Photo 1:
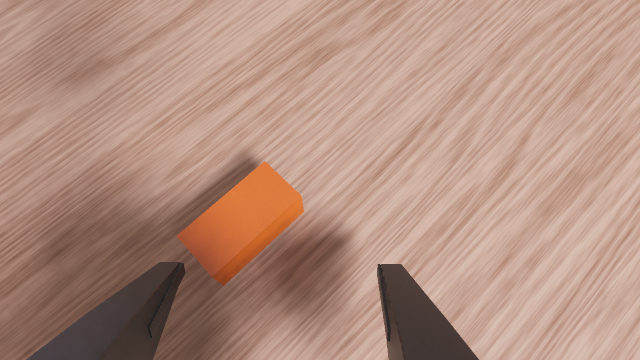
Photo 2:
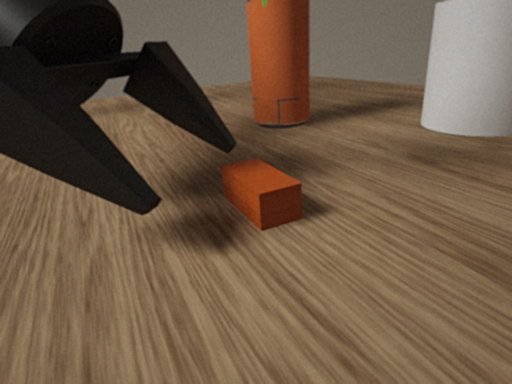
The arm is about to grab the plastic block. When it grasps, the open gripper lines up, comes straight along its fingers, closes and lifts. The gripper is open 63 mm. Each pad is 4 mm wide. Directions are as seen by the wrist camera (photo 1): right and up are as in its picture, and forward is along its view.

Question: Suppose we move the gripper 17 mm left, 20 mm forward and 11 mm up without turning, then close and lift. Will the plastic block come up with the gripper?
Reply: Yes

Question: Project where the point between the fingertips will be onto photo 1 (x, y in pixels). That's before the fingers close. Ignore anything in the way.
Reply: (241, 228)

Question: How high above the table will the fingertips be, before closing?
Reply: 9 mm

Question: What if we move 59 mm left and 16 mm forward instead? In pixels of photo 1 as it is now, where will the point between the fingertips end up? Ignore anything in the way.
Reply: (123, 259)

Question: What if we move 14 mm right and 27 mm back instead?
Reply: (323, 289)
